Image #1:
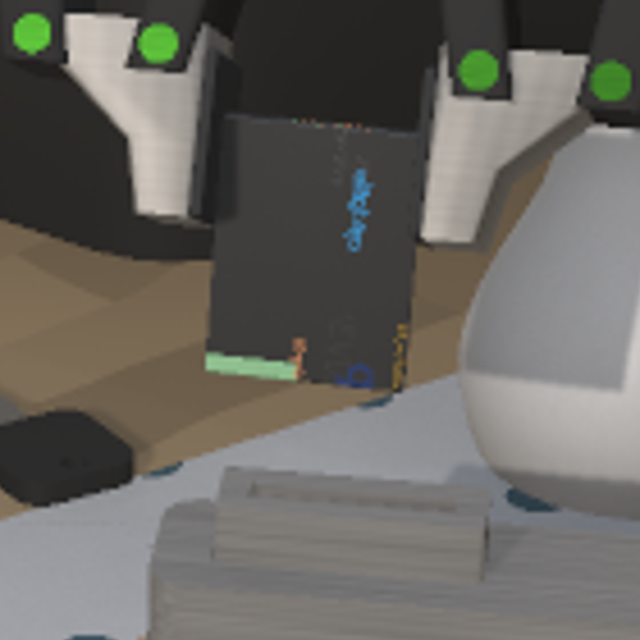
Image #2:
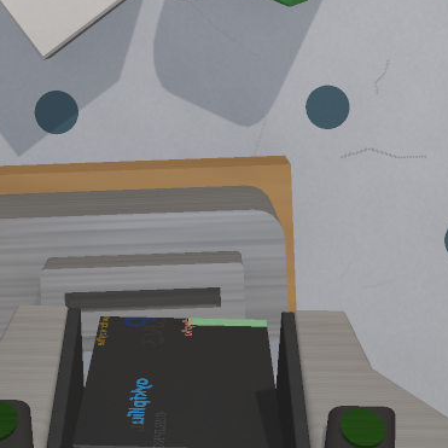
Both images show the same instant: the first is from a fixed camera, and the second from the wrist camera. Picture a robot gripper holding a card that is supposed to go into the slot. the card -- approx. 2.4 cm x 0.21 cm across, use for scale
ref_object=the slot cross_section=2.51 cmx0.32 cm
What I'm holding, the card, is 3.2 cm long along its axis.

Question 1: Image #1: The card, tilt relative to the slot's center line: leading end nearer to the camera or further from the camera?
Nearer
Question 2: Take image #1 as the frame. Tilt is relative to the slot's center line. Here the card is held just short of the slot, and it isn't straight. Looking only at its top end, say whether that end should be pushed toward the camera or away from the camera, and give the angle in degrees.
Toward the camera, 9°
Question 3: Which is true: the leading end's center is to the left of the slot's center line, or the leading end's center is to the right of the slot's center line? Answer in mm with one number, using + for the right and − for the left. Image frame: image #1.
-6.7
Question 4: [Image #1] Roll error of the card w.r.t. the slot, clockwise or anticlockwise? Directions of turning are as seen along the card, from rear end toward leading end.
Clockwise
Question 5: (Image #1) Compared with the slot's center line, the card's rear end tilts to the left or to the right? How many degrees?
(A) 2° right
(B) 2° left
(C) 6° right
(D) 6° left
A
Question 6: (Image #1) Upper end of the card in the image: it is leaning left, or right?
right
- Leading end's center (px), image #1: (304, 379)
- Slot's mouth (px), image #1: (353, 497)
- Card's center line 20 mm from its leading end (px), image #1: (317, 220)
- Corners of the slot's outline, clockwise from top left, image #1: (252, 483), (458, 499), (456, 512), (249, 495)
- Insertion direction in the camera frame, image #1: [0.02, 0.88, 0.47]
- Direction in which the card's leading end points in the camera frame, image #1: [-0.03, 0.94, 0.33]
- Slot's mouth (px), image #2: (142, 300)
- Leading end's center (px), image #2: (183, 324)
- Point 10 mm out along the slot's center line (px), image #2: (139, 319)
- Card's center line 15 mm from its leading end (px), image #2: (180, 378)
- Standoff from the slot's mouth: 16.0 mm
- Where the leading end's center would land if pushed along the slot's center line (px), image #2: (183, 292)
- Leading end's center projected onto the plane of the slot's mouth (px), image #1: (298, 496)
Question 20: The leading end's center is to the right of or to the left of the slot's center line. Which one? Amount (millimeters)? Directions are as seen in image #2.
6.5 mm right
